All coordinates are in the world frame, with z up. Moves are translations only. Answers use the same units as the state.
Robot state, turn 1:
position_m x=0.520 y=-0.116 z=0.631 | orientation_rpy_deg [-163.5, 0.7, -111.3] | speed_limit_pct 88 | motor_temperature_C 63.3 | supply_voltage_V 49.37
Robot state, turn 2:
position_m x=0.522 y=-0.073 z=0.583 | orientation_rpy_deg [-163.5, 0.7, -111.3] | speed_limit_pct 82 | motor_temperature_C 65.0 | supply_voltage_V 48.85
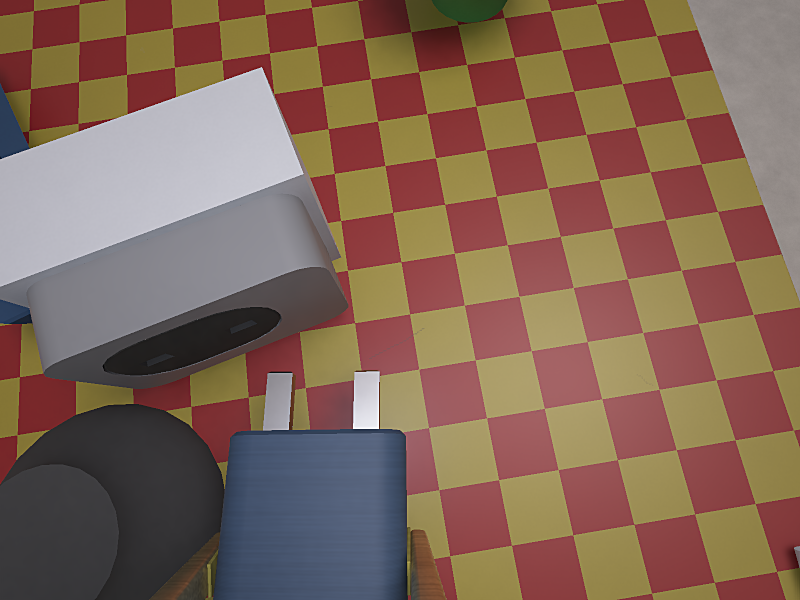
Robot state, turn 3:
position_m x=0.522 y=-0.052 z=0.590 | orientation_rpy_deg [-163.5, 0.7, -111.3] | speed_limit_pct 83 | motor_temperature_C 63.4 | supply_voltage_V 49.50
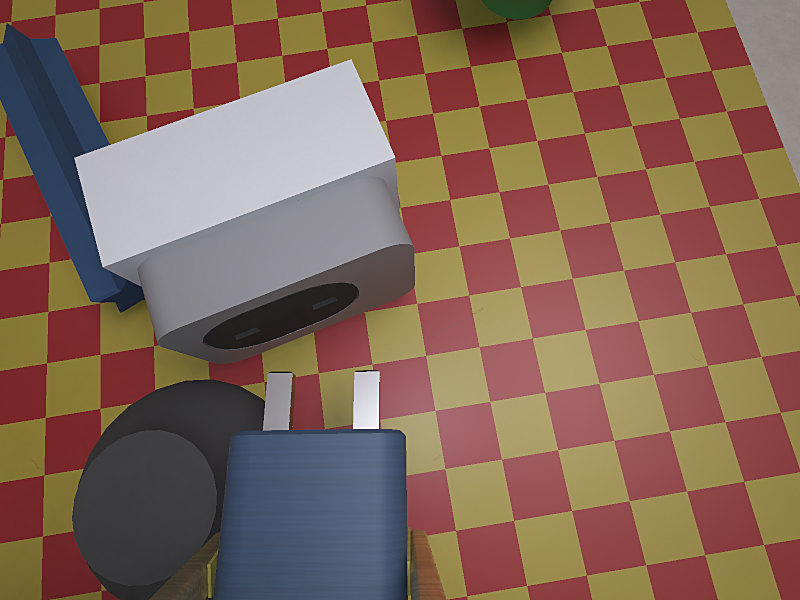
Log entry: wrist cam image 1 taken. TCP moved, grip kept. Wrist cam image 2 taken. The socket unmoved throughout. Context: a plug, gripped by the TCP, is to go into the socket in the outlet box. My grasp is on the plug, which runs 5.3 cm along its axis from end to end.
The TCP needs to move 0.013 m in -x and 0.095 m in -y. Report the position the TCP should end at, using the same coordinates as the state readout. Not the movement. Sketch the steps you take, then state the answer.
Now at x=0.522 y=-0.052 z=0.590
Move by x=-0.013 y=-0.095 z=0.000
x: 0.522 - 0.013 = 0.509
y: -0.052 - 0.095 = -0.147
z: 0.590 + 0.000 = 0.590
=> x=0.509 y=-0.147 z=0.590
